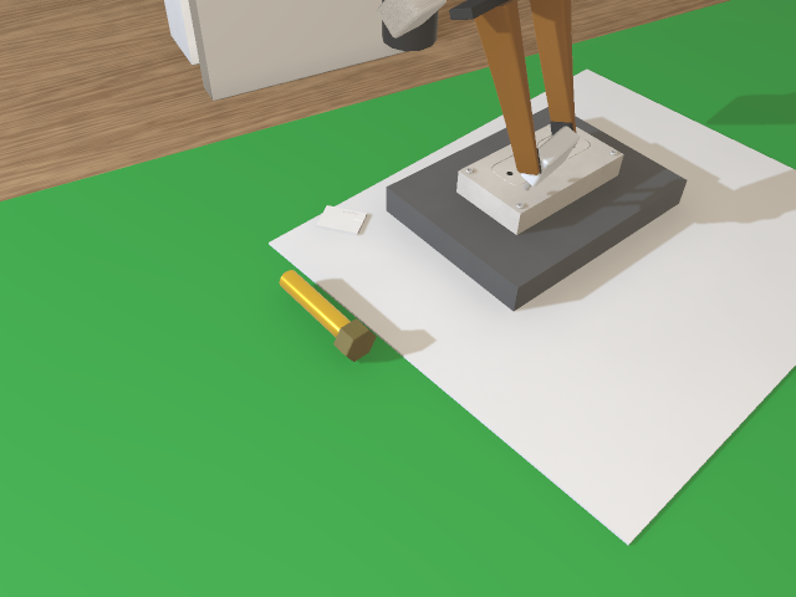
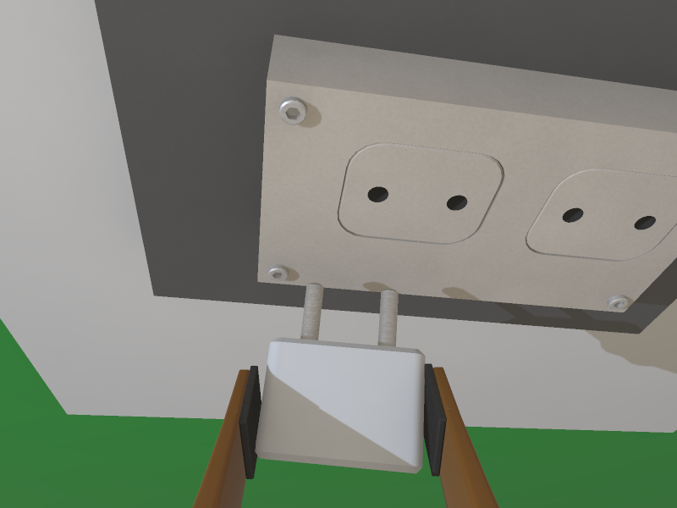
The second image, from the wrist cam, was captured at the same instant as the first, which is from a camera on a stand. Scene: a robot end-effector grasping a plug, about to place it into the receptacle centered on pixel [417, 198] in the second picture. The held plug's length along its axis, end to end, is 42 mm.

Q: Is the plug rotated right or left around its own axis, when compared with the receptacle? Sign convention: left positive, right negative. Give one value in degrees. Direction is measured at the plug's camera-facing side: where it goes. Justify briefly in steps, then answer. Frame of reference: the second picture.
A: Across its leading end, its midline runs from (307, 284) to (398, 291)
Matched to the receptacle, that would run from (307, 282) to (396, 293)
So it's rolled about 8° left
Answer: 8
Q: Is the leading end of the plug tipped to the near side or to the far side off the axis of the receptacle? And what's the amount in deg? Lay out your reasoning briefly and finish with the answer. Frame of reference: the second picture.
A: If it were straight, the plug would be seen about 52° from end-on
It's seen about 71° from end-on
Its back end leans 71 - 52 = 19° to the far side, so its leading end points to the near side
Answer: near side, 19°
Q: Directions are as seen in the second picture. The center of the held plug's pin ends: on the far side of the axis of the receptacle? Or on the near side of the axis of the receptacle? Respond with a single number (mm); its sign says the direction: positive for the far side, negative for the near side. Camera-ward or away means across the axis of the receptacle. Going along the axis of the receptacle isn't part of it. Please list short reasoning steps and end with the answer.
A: The second picture: leading end at (352, 288), receptacle at (417, 198)
The first picture: leading end at (534, 181), receptacle at (519, 168)
Let g be the gap along the axis, d the offset away from the second picture's camera, and s the offset to the right in the second picture
s ≈ -17.9 mm
In the second picture it looks 19.2 mm out along the axis: 0.68 g + 0.73 d + 0.08 s = 19.2
In the first picture it looks -7.0 mm out along the axis: 0.81 g - 0.22 d + 0.54 s = -7.0
Solving: g = 8.8 mm, d = 20.1 mm
Answer: 20.1
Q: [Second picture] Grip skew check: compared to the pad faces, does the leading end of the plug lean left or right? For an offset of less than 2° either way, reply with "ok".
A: right
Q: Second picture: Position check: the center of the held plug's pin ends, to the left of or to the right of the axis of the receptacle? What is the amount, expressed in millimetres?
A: left, 17.9 mm
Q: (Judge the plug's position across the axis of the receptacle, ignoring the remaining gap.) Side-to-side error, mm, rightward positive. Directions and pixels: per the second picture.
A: -17.9 mm
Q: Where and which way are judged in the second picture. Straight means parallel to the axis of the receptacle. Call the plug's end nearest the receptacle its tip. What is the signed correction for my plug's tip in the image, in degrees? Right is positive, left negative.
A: -8°
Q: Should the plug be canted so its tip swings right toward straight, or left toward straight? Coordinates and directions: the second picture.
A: Left
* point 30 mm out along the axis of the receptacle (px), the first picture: (524, 133)
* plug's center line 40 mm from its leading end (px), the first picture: (556, 145)
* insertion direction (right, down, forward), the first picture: [-0.02, 0.70, 0.72]
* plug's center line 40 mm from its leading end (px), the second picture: (338, 456)
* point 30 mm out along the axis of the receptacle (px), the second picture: (435, 302)
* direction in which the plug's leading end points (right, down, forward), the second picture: [0.09, -0.92, 0.38]
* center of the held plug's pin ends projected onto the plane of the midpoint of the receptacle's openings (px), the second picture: (351, 262)
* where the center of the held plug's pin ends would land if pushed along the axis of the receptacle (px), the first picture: (532, 191)
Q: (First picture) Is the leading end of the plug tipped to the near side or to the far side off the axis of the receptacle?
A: far side
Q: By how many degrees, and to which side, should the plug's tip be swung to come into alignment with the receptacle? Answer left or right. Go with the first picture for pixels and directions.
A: 14 degrees, right
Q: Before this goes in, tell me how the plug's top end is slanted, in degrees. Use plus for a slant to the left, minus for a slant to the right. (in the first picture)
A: -14°
